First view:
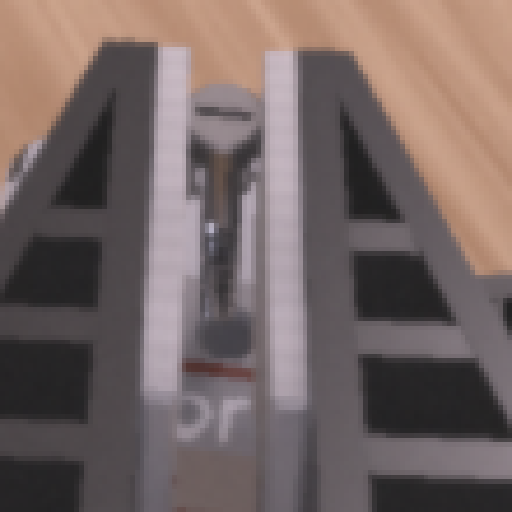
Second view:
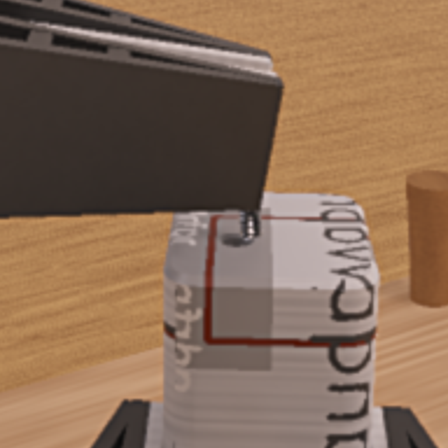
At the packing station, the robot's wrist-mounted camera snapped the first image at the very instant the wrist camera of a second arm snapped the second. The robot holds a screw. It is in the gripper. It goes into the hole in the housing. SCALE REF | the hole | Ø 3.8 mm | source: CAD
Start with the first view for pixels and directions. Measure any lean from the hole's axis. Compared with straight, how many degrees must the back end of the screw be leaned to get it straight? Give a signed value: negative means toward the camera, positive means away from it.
+5.4°

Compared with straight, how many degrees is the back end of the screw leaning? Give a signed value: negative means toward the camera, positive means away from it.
-5.4°

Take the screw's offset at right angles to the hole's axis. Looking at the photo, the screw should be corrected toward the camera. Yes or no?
Yes

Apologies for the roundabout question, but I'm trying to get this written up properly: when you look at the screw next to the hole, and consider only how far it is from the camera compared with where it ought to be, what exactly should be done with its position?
Move it closer to the camera

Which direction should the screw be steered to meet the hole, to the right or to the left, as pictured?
It should be steered to the right.

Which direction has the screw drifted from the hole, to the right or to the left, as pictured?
It has drifted to the left.

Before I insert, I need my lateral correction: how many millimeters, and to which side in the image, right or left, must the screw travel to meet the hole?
0.8 mm, right
